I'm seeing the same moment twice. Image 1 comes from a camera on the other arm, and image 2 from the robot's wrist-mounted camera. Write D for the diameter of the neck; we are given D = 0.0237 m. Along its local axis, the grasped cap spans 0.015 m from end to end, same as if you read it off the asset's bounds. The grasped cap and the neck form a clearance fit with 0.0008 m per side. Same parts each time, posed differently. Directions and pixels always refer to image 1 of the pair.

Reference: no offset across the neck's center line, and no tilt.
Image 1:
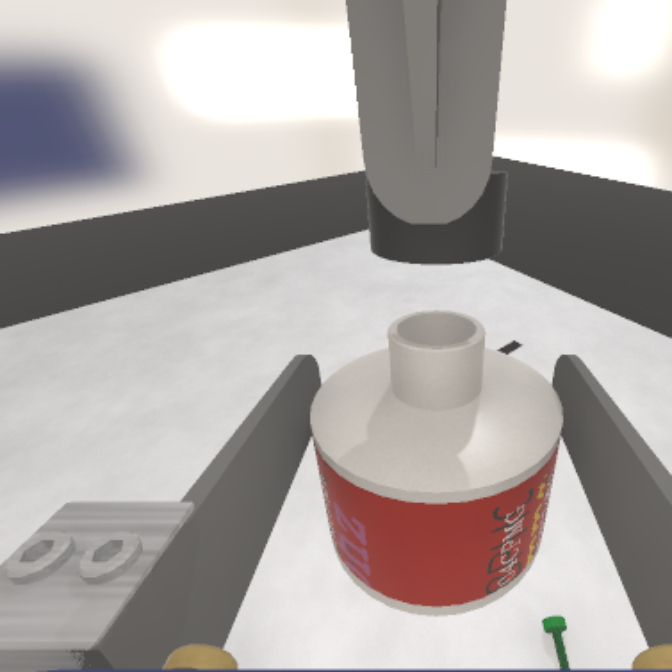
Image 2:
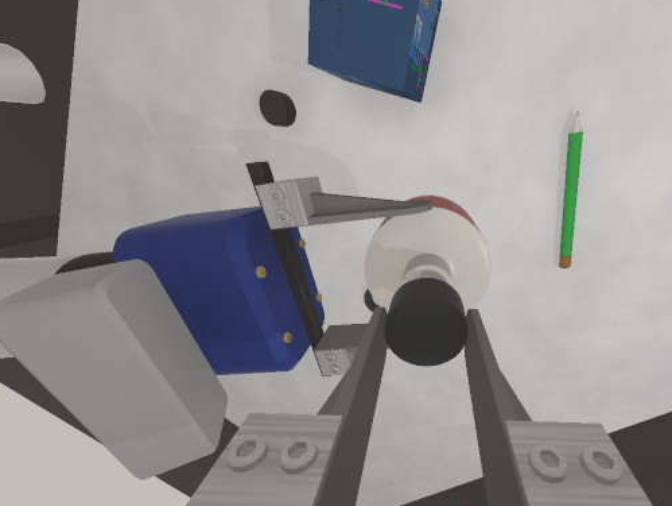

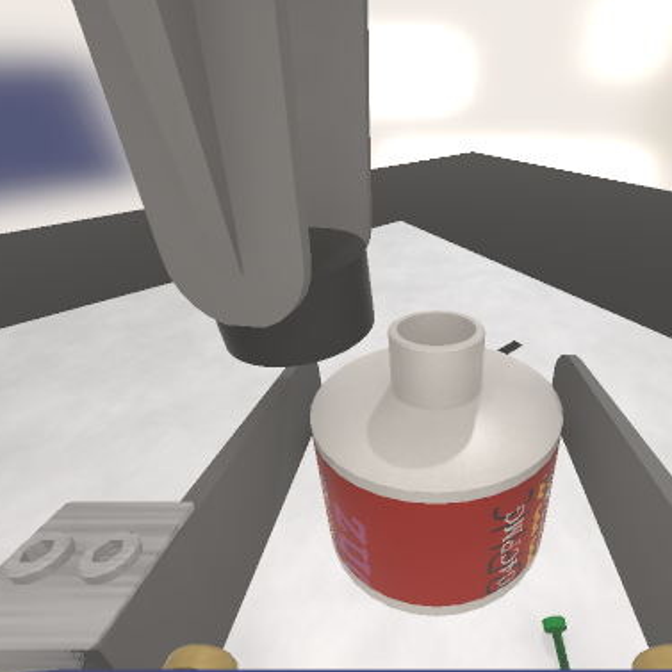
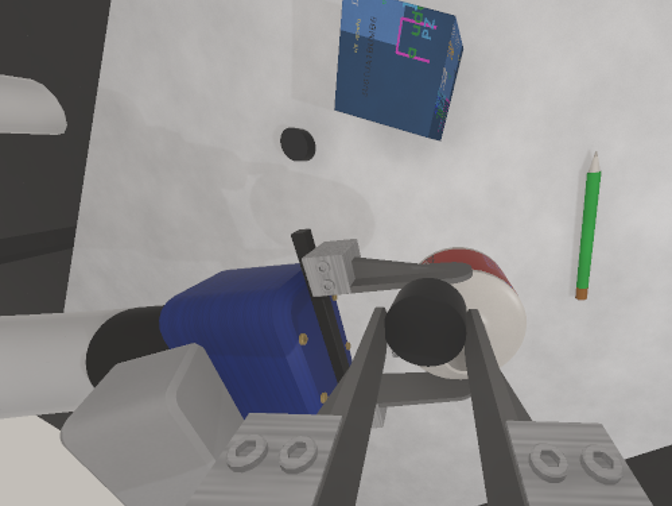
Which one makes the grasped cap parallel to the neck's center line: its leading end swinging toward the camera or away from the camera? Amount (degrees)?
Toward, 7°
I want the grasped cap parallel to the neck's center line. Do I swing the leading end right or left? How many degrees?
Left, 2°
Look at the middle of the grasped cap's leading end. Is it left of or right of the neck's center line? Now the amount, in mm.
Left, 29 mm
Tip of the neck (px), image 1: [436, 327]
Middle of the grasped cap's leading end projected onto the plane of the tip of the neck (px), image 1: [308, 355]
